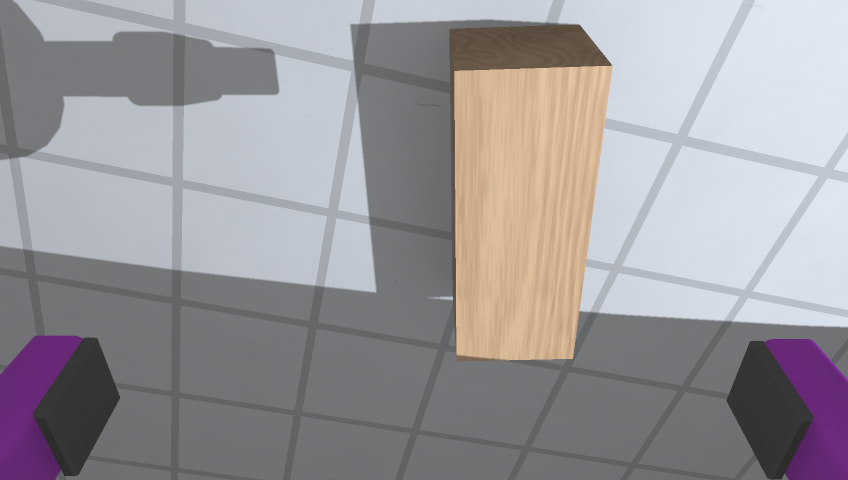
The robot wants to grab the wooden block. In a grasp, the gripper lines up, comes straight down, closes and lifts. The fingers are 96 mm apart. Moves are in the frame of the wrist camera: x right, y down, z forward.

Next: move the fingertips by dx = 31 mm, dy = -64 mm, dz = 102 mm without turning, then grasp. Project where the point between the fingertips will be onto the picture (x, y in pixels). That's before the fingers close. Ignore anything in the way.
(521, 102)

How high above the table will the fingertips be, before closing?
16 mm

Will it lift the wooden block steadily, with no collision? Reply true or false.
true
